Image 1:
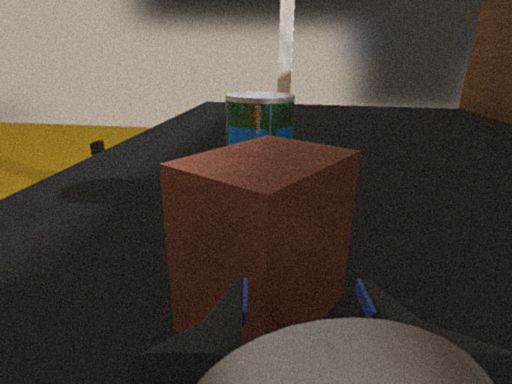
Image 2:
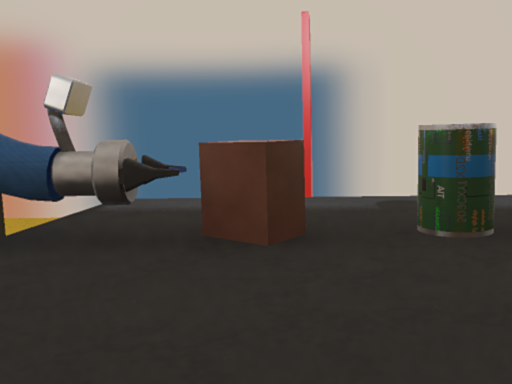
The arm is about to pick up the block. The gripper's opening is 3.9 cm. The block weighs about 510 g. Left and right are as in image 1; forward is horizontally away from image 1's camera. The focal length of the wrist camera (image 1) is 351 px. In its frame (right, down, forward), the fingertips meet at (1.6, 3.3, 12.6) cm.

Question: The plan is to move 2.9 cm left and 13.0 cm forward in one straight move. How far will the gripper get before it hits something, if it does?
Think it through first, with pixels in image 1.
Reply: Path of the gripper's tip: (301, 284) to (238, 173)
Height above the table: 7.1 cm to 7.1 cm
After 2.8 cm, a finger hits the block at (233, 250).
Answer: About 2.8 cm

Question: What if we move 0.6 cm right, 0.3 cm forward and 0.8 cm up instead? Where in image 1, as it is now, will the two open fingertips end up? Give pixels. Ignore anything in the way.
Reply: (264, 261) and (372, 262)

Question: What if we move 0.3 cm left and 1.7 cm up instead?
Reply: (238, 243) and (352, 244)
